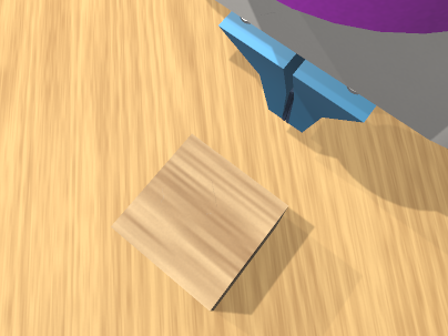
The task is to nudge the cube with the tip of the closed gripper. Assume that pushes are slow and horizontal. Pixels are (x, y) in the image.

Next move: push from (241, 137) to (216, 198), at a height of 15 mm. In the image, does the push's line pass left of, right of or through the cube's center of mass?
Through it

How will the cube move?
It slides along with almost no turn.
